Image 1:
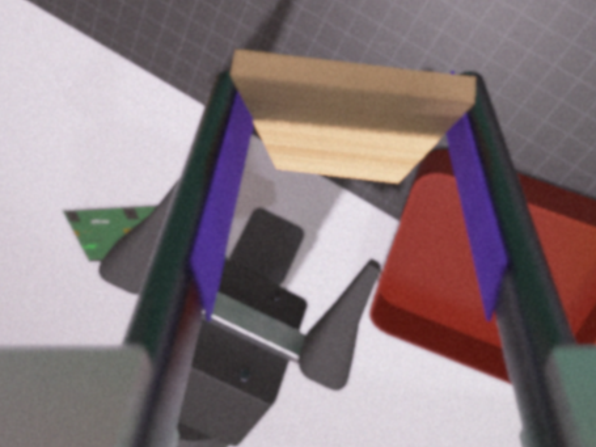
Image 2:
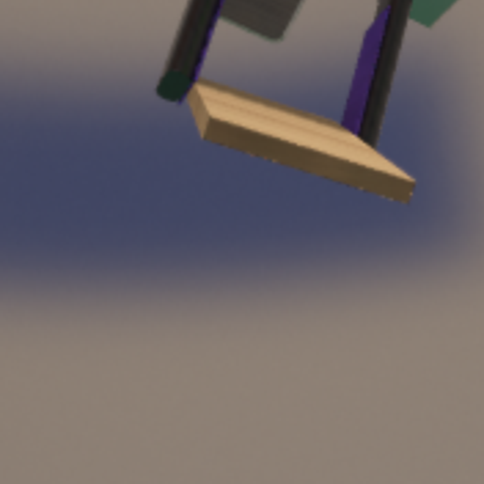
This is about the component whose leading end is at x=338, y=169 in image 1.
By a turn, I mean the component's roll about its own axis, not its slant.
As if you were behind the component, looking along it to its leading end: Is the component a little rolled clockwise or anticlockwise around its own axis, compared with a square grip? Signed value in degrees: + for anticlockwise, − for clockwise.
-6.1

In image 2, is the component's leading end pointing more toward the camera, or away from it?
toward

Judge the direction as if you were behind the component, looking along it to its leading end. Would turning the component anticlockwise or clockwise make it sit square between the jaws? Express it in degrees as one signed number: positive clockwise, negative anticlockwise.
-6.1
